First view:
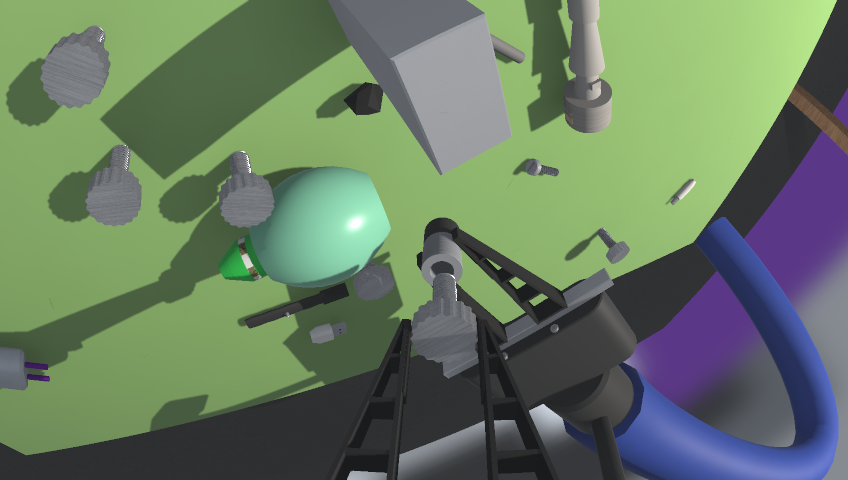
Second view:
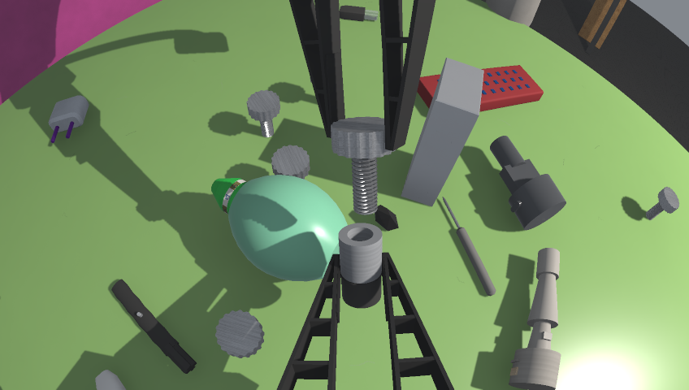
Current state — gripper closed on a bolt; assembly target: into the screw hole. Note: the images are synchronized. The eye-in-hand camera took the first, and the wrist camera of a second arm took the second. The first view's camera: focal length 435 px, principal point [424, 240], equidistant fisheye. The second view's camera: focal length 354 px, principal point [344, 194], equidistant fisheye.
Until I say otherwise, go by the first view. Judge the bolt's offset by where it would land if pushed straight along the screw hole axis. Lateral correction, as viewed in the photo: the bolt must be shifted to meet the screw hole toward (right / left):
Left
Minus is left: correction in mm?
-1.2 mm
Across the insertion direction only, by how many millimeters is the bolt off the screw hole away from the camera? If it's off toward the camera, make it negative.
-2.3 mm
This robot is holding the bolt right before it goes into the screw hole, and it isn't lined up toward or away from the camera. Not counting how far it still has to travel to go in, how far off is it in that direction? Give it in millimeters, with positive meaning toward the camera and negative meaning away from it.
+2.3 mm
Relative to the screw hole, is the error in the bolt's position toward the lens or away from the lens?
Toward the lens
